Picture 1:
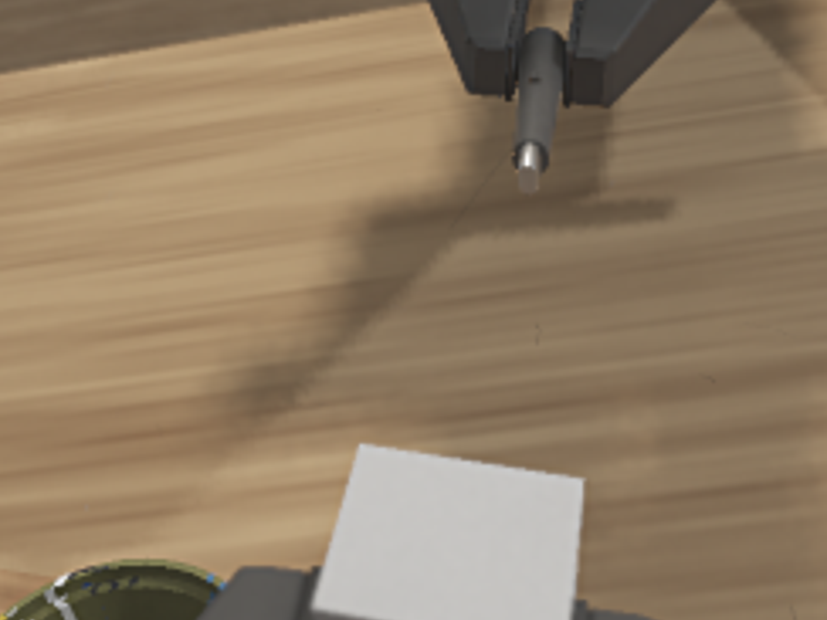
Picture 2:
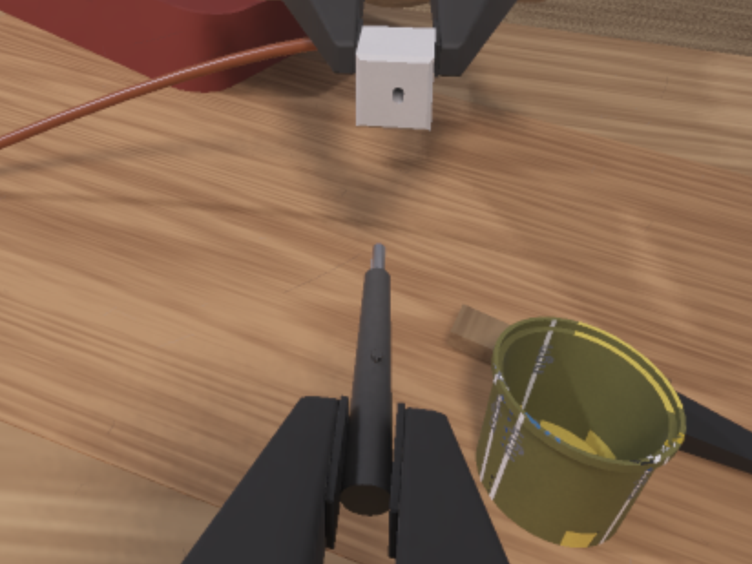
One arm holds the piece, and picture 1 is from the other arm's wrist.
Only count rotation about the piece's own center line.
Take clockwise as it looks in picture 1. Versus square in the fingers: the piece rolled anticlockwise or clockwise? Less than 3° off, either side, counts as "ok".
Anticlockwise
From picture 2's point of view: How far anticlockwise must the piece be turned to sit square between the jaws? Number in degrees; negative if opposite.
9
